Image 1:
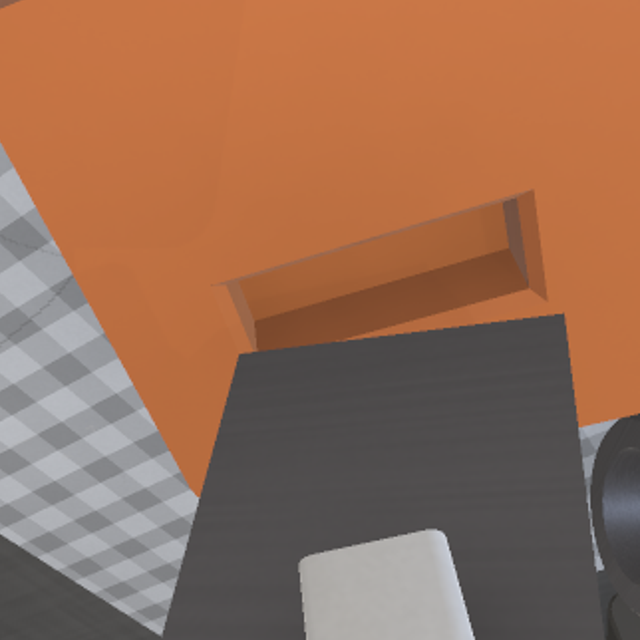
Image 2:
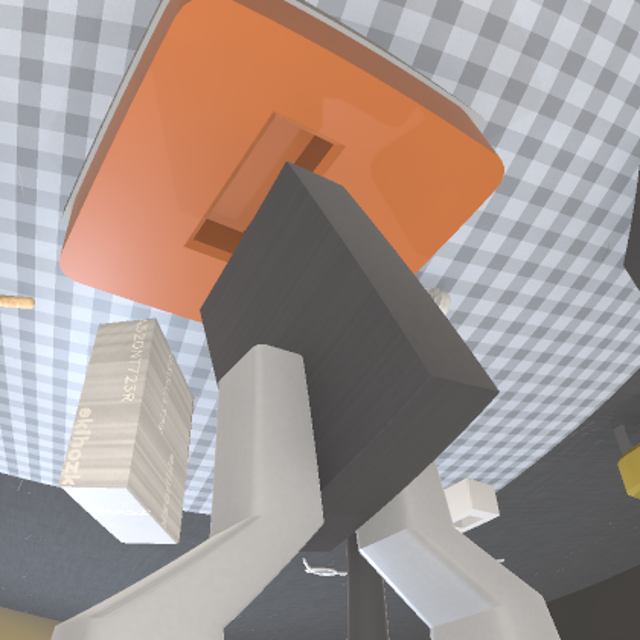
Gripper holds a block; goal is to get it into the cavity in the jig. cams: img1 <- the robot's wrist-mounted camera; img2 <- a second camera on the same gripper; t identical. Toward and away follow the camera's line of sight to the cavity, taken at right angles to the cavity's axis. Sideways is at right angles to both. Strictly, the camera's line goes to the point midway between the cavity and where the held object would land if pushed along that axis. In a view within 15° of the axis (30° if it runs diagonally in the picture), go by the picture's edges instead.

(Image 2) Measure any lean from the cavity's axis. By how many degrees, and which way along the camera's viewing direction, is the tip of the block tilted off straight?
8.9° away from the camera
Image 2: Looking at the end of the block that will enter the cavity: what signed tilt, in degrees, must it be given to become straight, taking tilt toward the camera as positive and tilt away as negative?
8.9°
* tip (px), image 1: (401, 376)
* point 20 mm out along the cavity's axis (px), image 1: (409, 400)
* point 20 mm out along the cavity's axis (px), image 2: (270, 264)
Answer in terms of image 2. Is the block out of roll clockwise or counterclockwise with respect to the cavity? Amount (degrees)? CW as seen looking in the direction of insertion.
0.0 degrees
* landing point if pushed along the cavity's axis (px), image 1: (378, 293)
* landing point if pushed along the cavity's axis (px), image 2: (261, 198)
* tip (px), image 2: (269, 249)
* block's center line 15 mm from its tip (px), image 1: (393, 475)
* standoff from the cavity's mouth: 16 mm
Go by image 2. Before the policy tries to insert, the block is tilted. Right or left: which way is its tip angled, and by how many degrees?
Left, 9.8 degrees
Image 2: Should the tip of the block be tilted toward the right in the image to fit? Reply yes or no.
yes
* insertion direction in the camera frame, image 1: [0.01, -0.66, 0.75]
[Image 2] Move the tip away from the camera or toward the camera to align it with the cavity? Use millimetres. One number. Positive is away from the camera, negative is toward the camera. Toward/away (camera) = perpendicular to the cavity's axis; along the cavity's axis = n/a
0
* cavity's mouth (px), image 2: (260, 199)
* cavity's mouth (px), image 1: (379, 294)
